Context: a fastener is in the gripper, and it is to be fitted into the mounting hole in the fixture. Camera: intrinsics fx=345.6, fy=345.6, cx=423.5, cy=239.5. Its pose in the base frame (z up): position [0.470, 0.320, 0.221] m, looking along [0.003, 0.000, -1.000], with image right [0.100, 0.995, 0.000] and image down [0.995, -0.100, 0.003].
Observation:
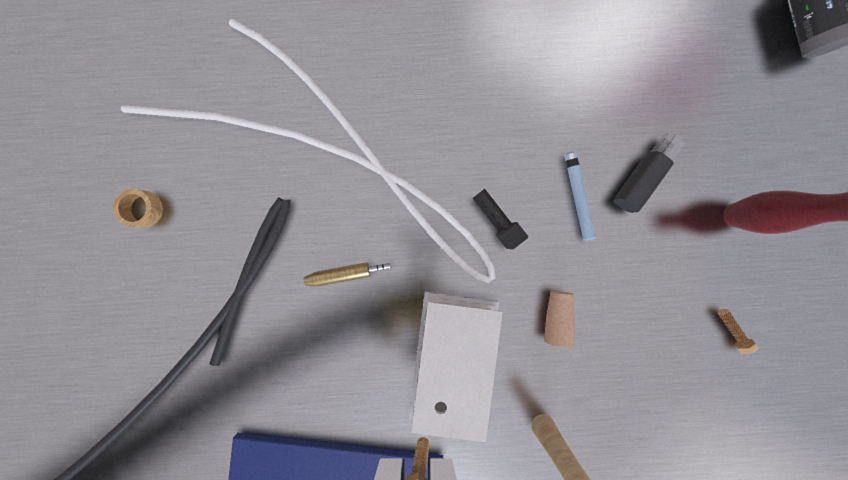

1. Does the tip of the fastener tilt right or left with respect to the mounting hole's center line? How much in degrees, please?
right, 6.1°
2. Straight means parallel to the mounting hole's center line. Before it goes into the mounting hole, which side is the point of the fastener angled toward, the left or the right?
It's angled toward the right.
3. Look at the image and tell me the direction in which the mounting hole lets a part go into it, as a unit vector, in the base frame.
[0.00, 0.00, -1.00]
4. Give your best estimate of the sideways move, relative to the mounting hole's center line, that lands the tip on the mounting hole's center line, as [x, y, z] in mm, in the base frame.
[1.6, 9.7, 0.0]
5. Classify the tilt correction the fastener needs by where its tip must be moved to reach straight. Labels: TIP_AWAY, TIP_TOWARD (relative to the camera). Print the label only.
TIP_AWAY
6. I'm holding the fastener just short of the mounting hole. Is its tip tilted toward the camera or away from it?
Toward the camera.
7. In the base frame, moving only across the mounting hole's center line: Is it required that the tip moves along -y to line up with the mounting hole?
no
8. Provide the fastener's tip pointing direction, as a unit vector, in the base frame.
[-0.09, 0.11, -0.99]
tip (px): (423, 442)
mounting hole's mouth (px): (440, 407)
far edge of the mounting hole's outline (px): (441, 414)
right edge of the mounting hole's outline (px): (447, 407)
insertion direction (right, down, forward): [0.00, 0.00, 1.00]
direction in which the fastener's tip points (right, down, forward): [0.10, -0.10, 0.99]
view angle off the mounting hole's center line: 26.2°
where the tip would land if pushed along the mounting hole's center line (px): (423, 406)
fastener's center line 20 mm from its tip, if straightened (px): (423, 471)
